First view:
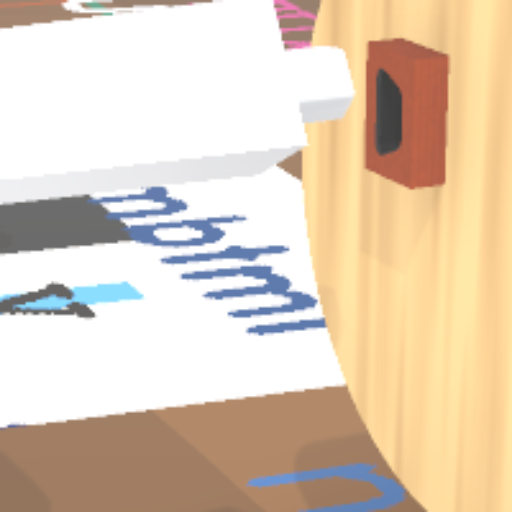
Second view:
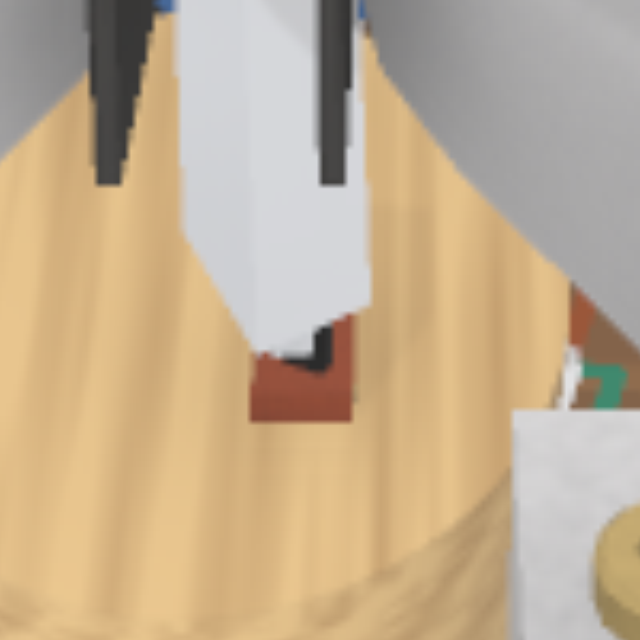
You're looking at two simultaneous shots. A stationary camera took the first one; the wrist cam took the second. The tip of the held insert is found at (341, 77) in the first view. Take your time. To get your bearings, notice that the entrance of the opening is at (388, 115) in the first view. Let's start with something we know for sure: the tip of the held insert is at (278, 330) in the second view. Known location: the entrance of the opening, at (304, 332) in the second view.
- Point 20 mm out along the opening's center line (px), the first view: (164, 142)
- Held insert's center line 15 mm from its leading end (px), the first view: (170, 97)
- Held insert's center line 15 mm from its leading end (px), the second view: (273, 189)
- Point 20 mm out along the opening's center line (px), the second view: (307, 148)
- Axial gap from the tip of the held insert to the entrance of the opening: 5.5 mm
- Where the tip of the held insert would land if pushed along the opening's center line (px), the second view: (278, 378)
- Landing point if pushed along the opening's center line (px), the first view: (401, 70)

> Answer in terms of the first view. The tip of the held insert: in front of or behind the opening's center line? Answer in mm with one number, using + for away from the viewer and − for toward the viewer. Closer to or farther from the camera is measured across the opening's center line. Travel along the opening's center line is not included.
-2.7

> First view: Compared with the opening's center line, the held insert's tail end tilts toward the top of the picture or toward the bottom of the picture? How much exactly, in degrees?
0 degrees

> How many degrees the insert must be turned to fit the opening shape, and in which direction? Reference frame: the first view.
29° clockwise

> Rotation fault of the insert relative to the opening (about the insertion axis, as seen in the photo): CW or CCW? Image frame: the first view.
CCW

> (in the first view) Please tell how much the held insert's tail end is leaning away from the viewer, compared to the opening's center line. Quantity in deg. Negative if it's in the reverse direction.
-1

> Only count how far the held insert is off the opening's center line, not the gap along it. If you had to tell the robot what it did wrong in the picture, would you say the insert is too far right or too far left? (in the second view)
I'd say it's too far left.

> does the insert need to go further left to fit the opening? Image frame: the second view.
no
